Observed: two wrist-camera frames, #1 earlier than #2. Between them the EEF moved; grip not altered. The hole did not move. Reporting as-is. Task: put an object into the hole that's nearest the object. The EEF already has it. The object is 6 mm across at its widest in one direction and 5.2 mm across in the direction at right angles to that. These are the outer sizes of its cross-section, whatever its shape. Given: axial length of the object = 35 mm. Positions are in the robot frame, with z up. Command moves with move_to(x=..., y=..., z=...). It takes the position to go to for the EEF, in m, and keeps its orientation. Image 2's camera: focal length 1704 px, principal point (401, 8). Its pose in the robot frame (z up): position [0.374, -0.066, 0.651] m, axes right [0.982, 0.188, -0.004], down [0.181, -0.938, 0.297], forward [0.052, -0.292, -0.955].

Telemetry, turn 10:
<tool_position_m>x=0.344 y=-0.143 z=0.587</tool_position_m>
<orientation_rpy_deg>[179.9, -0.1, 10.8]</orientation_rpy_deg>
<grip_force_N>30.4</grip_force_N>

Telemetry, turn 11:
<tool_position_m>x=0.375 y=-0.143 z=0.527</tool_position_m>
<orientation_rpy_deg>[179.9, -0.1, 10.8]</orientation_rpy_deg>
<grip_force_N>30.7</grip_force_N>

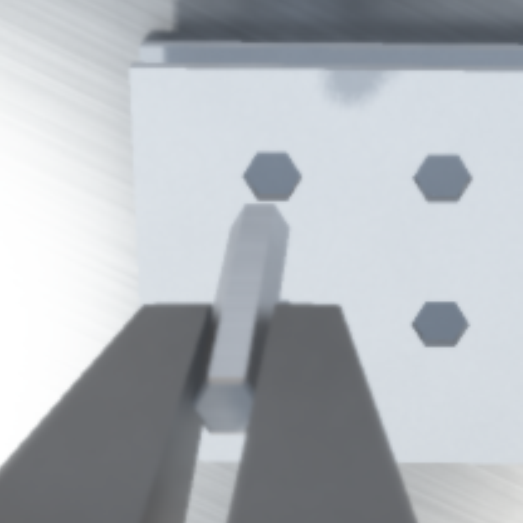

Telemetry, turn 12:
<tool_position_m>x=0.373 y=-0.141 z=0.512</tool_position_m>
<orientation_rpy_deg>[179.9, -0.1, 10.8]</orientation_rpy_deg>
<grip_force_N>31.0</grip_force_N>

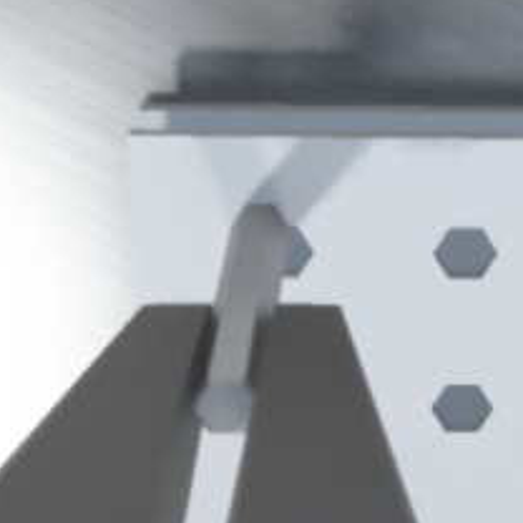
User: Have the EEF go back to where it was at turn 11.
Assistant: move_to(x=0.375, y=-0.143, z=0.527)

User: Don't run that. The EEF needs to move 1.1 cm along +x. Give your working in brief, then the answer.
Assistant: Now at x=0.373 y=-0.141 z=0.512
Move by x=0.011 y=0.000 z=0.000
x: 0.373 + 0.011 = 0.384
y: -0.141 + 0.000 = -0.141
z: 0.512 + 0.000 = 0.512
So: move_to(x=0.384, y=-0.141, z=0.512)
